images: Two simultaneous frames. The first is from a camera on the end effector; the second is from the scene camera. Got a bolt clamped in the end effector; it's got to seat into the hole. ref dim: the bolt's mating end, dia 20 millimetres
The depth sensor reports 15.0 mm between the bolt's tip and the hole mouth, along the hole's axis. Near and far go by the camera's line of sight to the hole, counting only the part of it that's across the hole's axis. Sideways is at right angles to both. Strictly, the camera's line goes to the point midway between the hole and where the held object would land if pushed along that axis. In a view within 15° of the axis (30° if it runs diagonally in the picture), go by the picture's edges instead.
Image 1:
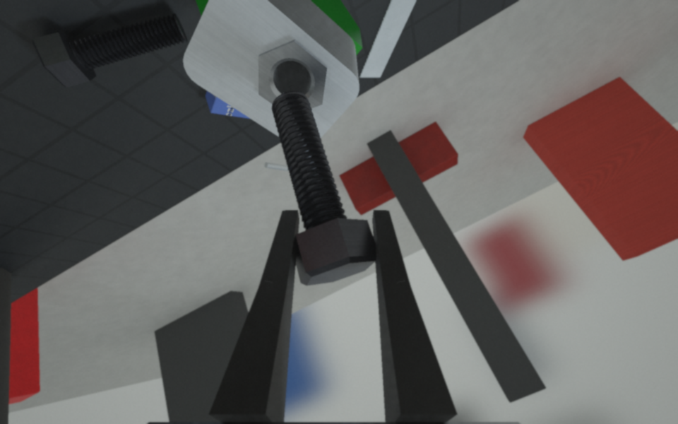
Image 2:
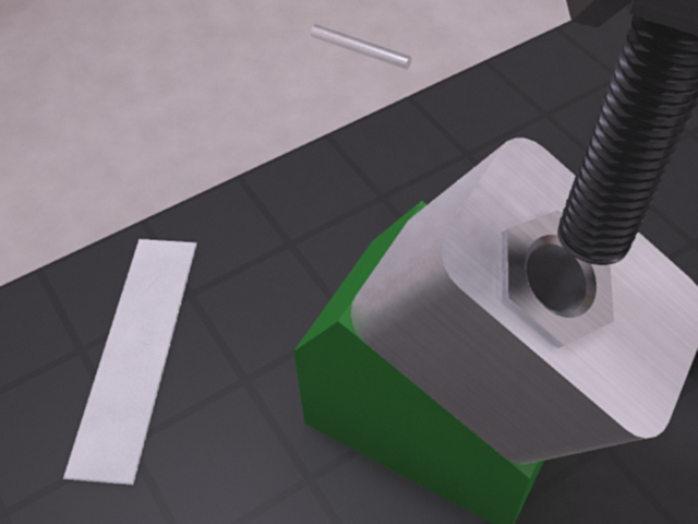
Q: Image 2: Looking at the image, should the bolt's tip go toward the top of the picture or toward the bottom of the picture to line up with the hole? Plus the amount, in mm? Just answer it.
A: 5 mm down
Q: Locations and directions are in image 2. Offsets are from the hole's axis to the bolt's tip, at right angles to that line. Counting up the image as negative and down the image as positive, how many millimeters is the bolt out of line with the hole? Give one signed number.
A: -5 mm
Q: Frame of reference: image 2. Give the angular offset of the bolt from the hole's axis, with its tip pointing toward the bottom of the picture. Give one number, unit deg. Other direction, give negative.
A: 28
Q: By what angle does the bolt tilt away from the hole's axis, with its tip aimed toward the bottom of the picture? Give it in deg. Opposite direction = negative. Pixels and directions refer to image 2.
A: 28
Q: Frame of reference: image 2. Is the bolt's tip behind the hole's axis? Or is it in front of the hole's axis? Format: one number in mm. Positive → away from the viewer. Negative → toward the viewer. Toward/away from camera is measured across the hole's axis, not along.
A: 2
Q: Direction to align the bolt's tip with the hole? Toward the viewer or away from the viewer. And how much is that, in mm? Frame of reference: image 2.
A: 2 mm toward
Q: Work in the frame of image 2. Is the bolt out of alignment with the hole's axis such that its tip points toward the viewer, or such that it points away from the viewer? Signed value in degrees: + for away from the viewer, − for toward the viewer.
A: 7
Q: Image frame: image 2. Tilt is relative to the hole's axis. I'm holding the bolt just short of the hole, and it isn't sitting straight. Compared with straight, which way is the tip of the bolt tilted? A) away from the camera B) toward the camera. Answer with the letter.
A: A
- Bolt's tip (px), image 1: (290, 104)
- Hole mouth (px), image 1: (291, 81)
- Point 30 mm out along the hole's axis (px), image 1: (285, 109)
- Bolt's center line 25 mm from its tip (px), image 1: (301, 144)
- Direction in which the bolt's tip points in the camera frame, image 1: [-0.28, -0.89, 0.35]
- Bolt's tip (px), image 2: (592, 239)
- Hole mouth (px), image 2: (561, 275)
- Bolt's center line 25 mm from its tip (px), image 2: (621, 169)
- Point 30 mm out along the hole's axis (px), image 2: (635, 237)
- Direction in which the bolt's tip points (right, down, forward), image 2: [-0.07, 0.66, 0.74]
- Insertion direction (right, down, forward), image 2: [-0.41, 0.33, 0.85]
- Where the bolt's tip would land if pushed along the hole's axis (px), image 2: (557, 258)
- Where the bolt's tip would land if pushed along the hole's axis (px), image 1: (293, 91)
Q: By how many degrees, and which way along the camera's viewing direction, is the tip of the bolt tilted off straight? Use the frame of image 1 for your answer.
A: 17° toward the camera
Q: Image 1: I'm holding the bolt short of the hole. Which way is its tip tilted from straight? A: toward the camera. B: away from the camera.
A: A
